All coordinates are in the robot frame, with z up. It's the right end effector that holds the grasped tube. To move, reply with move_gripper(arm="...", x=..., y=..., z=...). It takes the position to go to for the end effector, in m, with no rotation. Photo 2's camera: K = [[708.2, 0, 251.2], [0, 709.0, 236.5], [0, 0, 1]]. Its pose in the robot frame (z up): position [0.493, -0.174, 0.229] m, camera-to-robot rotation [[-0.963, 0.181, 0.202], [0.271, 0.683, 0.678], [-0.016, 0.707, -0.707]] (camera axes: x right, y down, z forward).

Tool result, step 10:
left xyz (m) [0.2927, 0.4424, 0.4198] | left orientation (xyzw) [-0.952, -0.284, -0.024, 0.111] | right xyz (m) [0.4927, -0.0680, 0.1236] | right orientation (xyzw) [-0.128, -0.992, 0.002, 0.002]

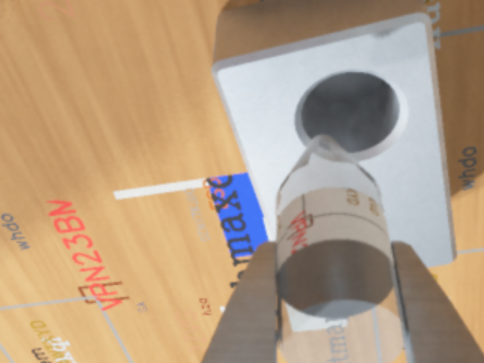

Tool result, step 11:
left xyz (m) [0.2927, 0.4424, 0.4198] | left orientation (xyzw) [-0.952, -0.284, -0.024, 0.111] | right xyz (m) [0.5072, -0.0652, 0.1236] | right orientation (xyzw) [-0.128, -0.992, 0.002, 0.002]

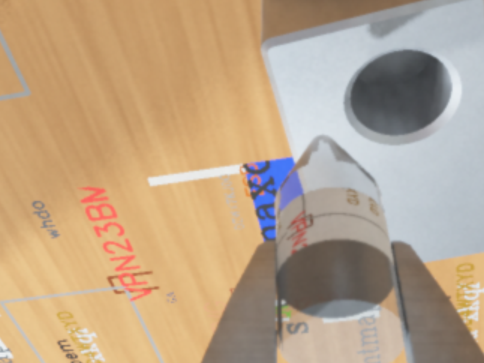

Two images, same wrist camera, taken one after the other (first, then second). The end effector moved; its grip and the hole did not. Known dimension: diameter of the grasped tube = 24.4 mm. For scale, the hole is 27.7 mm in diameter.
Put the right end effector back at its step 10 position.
move_gripper(arm="right", x=0.4927, y=-0.0680, z=0.1236)

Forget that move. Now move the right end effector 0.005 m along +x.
move_gripper(arm="right", x=0.5122, y=-0.0652, z=0.1236)

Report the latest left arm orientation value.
[-0.952, -0.284, -0.024, 0.111]

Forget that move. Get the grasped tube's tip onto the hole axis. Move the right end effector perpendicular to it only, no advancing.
move_gripper(arm="right", x=0.4853, y=-0.0591, z=0.1236)
